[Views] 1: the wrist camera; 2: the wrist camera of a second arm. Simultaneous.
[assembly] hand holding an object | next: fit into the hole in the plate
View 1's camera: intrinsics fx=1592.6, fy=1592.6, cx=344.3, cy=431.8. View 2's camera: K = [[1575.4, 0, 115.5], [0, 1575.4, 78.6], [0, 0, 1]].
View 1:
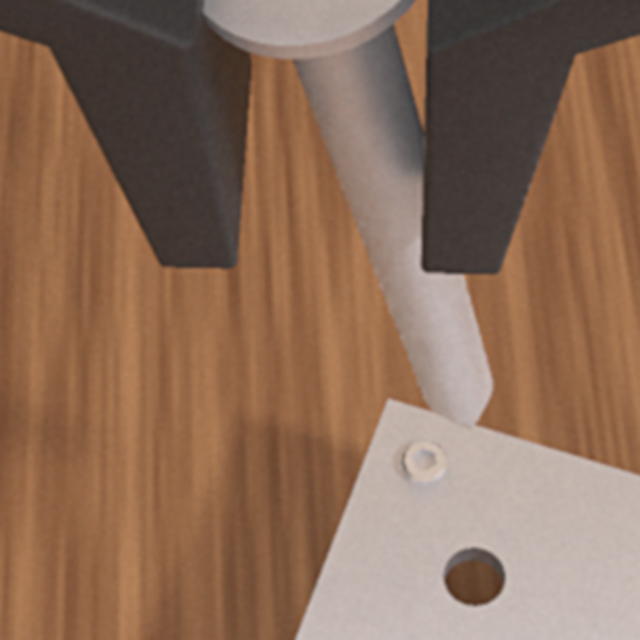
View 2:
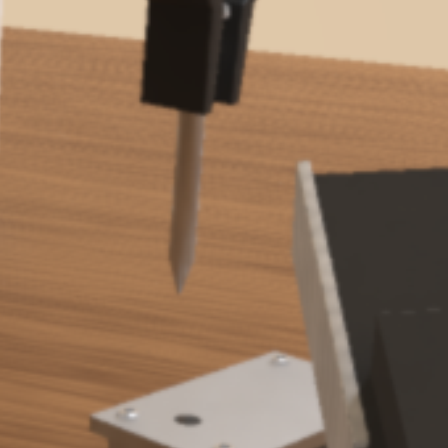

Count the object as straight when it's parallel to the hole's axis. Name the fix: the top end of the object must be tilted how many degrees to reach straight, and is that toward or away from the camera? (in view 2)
10 degrees away from the camera
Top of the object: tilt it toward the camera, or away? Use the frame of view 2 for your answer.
Away
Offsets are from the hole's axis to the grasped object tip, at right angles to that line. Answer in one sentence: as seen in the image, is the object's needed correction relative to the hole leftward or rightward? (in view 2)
Its needed correction is rightward.
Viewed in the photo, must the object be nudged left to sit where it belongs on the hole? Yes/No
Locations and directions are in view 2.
No
